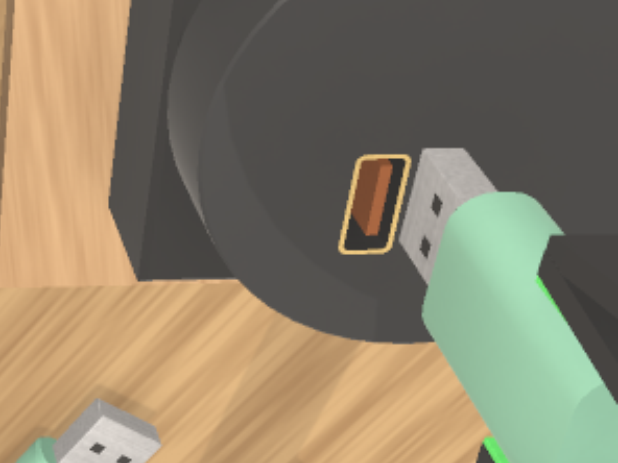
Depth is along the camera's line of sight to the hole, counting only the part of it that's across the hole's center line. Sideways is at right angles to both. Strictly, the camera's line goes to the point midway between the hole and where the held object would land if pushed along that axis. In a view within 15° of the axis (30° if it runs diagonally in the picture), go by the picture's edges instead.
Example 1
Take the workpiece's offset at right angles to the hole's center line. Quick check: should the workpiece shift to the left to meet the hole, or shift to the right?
It should shift to the left.

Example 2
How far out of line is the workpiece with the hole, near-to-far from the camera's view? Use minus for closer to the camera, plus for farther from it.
-5.4 mm
